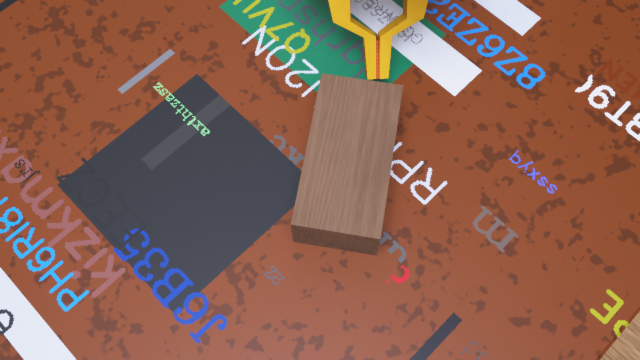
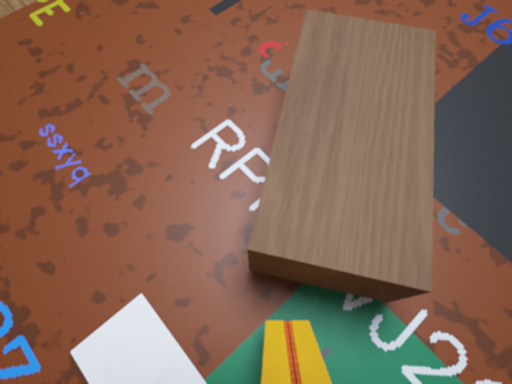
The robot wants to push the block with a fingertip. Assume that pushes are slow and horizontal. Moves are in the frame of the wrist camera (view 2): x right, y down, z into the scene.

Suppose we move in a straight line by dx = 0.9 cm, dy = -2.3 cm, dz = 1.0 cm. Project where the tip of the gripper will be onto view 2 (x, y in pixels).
(311, 253)

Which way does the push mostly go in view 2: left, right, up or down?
up

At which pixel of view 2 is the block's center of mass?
(344, 146)

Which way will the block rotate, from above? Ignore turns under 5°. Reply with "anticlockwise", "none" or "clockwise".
none

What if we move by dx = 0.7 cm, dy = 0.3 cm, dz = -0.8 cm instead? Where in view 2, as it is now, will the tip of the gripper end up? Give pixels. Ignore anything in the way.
(313, 360)
